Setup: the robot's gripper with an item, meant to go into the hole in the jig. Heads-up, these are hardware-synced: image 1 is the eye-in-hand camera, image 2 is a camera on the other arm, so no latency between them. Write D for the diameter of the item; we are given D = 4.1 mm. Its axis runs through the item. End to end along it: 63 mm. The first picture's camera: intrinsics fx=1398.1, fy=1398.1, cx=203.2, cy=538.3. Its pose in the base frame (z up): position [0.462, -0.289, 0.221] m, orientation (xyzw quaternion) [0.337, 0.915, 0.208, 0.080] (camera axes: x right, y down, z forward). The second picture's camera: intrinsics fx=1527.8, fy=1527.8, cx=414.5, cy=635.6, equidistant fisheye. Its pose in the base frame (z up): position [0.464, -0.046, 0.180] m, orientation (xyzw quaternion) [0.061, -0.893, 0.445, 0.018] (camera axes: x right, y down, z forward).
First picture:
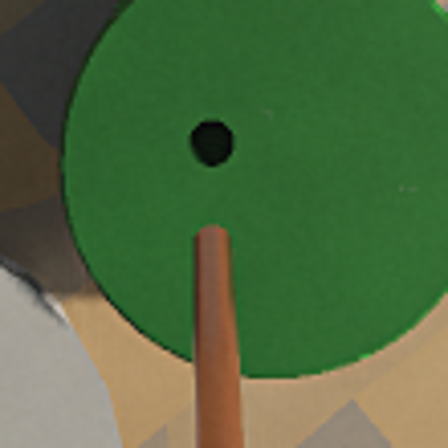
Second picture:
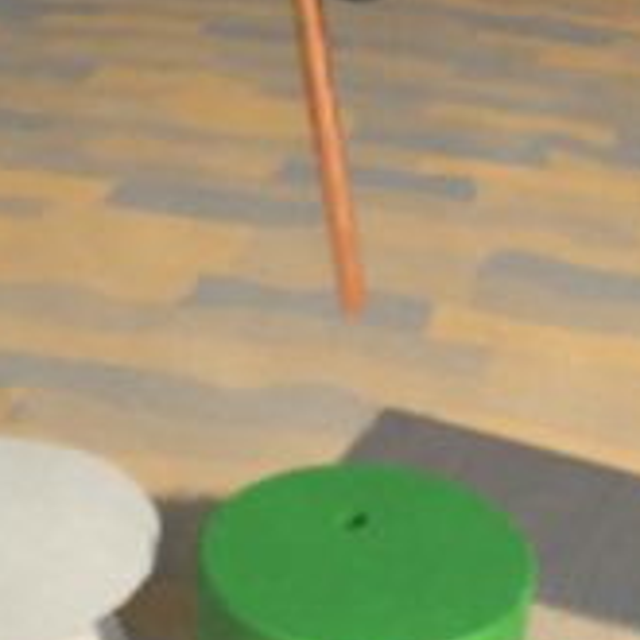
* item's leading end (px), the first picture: [212, 244]
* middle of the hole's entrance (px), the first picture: [211, 143]
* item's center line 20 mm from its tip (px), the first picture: [216, 353]
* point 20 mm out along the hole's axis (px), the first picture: [211, 174]
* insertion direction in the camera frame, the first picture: [0.01, -0.43, 0.90]
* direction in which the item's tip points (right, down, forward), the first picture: [-0.01, -0.66, 0.75]
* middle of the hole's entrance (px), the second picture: [349, 519]
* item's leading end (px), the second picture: [353, 307]
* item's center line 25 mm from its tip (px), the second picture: [332, 172]
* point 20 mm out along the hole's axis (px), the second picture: [357, 417]
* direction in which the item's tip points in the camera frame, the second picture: [0.10, 0.65, 0.75]
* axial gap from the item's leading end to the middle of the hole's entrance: 40.8 mm
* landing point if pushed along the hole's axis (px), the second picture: [337, 525]
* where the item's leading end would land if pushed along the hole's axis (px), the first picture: [212, 166]
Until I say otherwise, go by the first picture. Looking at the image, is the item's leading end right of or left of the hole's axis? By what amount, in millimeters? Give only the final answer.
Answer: 0.2 mm right
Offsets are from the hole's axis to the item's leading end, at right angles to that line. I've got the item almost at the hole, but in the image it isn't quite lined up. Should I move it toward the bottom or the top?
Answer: top
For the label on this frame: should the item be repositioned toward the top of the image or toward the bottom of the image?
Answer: Top
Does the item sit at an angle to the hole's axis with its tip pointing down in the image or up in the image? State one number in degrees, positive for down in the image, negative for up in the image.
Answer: -16
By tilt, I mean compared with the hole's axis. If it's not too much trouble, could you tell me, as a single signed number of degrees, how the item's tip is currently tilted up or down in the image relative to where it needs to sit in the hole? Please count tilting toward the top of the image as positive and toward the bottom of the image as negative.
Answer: +16°
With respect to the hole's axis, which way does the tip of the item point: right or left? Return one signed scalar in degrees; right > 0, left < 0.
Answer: -1
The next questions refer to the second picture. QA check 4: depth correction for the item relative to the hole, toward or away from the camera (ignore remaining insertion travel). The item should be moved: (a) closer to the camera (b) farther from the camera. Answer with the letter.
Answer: b
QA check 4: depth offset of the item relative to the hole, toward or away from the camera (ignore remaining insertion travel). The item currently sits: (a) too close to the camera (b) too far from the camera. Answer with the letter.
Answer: a
